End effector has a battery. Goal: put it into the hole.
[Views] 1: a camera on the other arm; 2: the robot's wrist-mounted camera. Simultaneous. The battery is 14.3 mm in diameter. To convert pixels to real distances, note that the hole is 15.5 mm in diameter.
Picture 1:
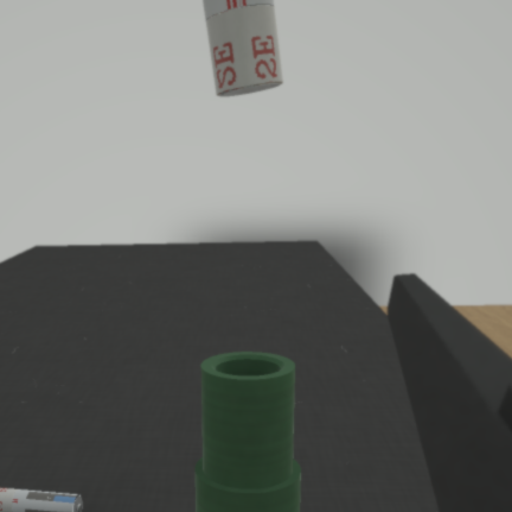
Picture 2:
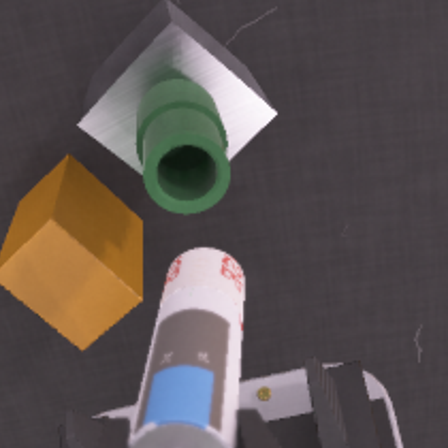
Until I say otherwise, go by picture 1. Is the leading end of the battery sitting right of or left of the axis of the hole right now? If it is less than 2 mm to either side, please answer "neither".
neither
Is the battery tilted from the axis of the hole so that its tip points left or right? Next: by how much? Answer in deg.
right, 8°
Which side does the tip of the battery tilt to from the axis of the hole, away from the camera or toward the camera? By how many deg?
0°
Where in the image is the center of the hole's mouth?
x=247, y=364
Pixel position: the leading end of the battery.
x=249, y=90
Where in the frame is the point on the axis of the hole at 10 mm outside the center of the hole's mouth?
x=247, y=323
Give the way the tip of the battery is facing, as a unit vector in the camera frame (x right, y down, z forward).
[0.17, 0.95, 0.26]
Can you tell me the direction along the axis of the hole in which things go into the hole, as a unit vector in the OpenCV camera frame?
[0.03, 0.96, 0.29]
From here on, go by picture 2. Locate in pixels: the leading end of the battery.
x=205, y=281
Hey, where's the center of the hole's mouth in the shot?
x=187, y=174
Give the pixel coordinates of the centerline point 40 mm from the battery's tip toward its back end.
x=186, y=415
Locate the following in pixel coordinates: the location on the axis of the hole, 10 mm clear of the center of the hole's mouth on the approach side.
x=189, y=187
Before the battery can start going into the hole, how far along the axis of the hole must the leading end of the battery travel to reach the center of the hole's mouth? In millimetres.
60.7 mm
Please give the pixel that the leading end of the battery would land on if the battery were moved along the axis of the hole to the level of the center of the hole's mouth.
x=188, y=173
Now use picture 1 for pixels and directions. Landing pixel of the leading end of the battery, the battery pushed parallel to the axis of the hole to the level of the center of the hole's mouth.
x=248, y=364
